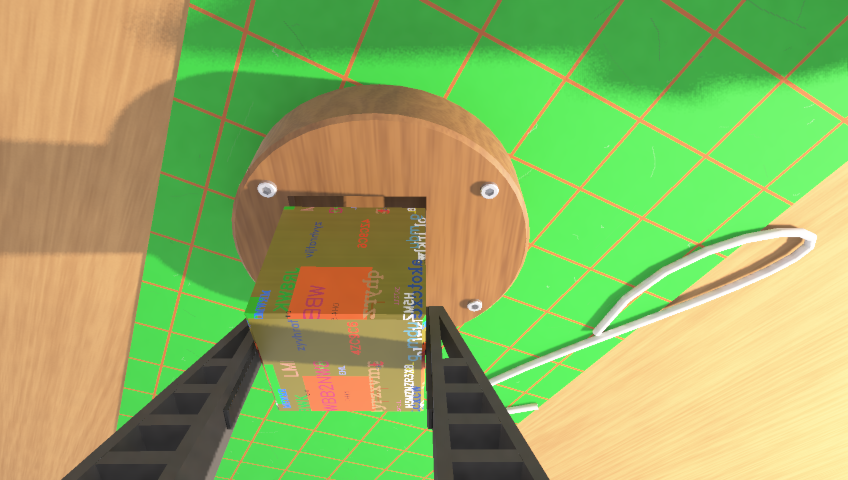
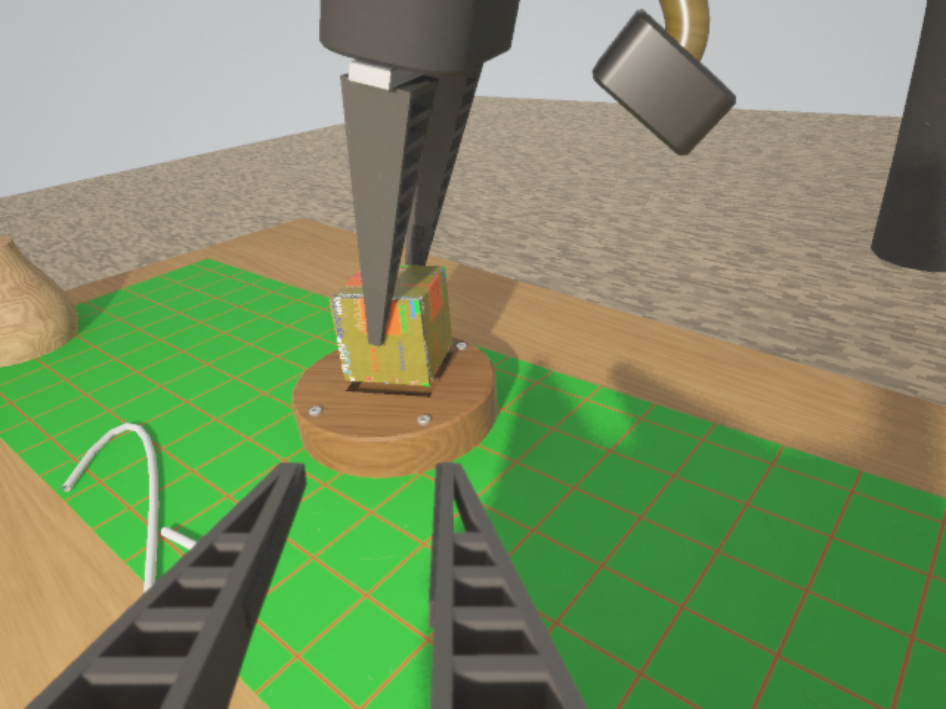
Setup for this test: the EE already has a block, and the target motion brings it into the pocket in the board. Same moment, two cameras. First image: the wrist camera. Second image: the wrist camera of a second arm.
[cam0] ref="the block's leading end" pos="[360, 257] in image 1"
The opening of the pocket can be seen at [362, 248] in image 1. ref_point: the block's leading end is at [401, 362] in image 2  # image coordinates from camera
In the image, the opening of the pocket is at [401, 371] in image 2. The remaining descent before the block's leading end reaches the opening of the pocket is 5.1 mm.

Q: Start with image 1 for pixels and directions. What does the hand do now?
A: It's lined up and straight, so guide it straight in.
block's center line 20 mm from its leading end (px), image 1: [353, 300]
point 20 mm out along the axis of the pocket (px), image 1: [356, 289]
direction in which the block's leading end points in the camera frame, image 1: [0.00, -0.65, 0.76]
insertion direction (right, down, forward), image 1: [-0.01, -0.65, 0.76]
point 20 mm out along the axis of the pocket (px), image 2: [396, 337]
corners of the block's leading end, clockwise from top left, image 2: [377, 341], [450, 345], [428, 386], [347, 380]
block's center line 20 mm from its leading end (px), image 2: [396, 327]
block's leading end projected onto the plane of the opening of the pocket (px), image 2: [402, 371]
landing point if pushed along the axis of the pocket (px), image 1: [361, 247]
